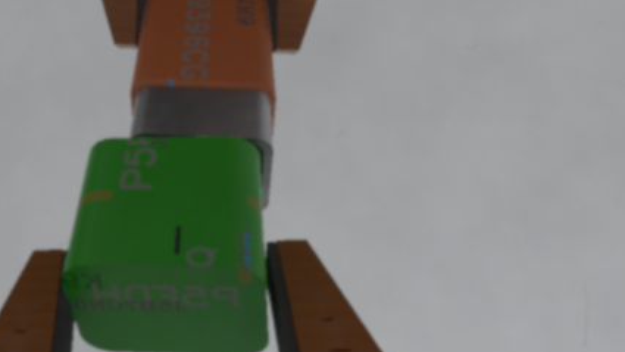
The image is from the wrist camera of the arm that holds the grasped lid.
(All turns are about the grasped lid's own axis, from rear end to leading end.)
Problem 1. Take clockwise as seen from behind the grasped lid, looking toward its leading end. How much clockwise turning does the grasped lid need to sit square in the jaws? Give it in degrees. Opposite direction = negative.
5
